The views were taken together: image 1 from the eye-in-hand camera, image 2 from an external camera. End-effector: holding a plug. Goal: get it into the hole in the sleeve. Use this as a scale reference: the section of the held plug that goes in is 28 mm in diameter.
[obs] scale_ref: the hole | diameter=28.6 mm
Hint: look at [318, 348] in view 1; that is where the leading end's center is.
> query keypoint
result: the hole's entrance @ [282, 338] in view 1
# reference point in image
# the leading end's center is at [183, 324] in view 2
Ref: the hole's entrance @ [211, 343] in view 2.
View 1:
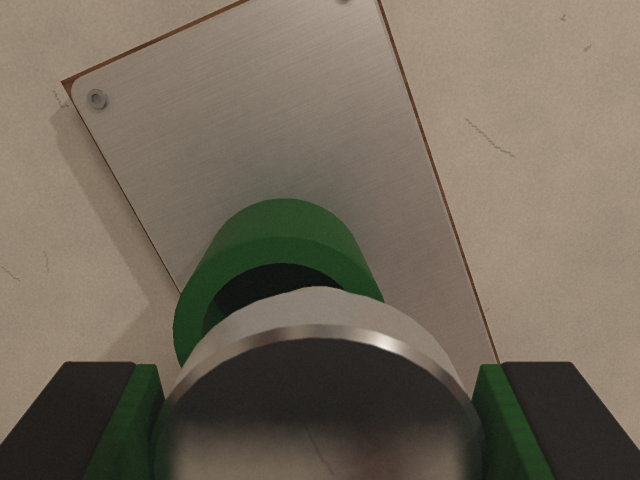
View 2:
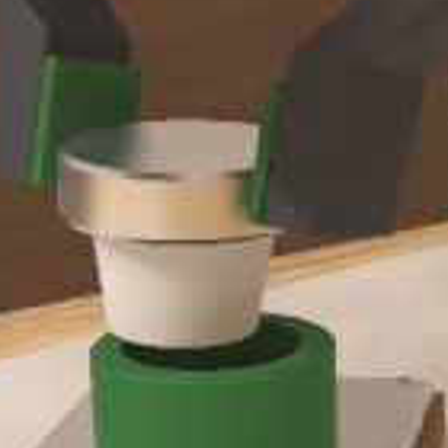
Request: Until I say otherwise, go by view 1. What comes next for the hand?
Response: Tilt the plug's back end 3° right, pivoting on its leading end. Move the plug 6.3 mm left and 1.3 mm toward the camera. Then slide it straight in.
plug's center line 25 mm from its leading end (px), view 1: [318, 457]
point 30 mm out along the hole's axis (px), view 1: [277, 470]
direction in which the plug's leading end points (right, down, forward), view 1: [0.00, -0.29, 0.96]
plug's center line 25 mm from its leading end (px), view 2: [183, 169]
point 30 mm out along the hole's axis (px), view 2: [203, 154]
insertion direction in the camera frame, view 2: [0.07, 0.94, 0.33]
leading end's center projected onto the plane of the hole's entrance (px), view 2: [183, 336]
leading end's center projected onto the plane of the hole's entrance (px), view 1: [317, 342]
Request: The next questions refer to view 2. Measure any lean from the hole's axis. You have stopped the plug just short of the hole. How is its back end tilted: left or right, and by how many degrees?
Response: Right, 3°
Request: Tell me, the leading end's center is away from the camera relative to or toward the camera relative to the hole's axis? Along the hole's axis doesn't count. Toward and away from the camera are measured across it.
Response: away
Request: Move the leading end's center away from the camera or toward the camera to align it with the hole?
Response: toward
